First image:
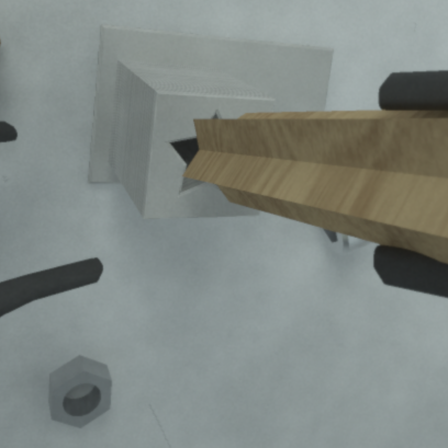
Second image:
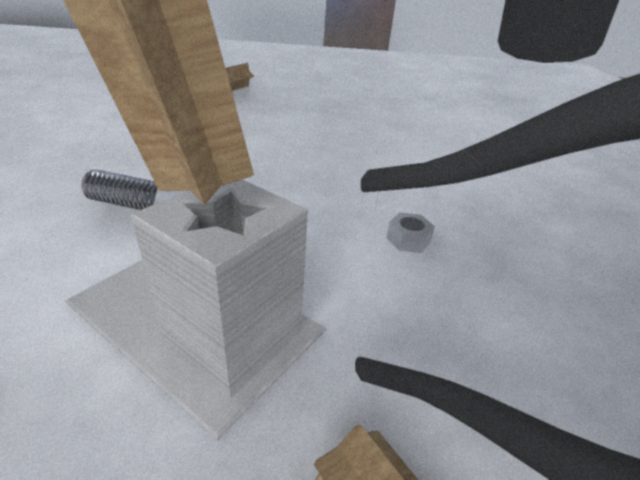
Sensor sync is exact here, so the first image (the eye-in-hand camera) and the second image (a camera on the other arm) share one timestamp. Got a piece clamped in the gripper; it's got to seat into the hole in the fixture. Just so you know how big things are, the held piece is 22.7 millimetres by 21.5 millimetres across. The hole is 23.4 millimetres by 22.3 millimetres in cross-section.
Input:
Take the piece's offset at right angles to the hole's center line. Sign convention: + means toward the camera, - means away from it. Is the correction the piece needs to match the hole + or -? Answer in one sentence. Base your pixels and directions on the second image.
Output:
The correction is -.
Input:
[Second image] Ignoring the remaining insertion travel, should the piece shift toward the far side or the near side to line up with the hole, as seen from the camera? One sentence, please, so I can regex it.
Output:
It should shift toward the far side.
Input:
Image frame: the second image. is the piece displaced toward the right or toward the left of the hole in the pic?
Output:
toward the left
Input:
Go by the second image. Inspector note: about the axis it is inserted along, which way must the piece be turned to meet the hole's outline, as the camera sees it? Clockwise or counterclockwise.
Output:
counterclockwise
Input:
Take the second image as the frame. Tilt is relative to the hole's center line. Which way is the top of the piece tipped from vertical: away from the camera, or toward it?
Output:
toward
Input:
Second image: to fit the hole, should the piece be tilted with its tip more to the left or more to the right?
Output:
left
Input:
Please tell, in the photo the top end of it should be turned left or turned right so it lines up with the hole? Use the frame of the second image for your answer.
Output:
right
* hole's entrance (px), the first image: [211, 158]
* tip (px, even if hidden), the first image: [222, 154]
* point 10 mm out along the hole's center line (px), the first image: [223, 169]
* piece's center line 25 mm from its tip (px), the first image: [266, 159]
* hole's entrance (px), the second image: [222, 210]
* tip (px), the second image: [208, 176]
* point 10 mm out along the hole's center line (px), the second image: [219, 177]
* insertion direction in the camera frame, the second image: [-0.07, 0.81, 0.59]
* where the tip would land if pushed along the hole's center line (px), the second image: [213, 220]
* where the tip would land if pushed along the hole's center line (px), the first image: [207, 140]
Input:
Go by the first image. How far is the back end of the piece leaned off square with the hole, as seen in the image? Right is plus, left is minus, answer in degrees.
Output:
4°
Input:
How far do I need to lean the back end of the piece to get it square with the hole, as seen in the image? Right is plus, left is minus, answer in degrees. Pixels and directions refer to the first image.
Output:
-4°
